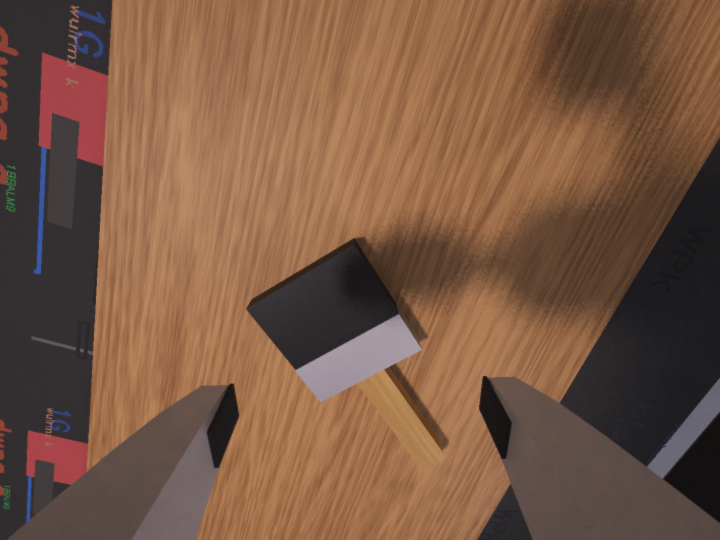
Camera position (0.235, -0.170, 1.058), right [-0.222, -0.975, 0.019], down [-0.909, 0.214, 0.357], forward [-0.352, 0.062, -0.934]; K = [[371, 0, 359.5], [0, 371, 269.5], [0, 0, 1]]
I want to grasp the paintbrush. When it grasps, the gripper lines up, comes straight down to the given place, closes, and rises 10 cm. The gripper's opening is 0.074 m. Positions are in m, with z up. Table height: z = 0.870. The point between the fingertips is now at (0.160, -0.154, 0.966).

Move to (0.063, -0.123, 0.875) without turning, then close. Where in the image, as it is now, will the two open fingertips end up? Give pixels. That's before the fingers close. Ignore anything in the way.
(284, 431) and (401, 427)

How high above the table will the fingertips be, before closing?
0.005 m

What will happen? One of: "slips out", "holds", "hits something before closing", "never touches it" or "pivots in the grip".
hits something before closing
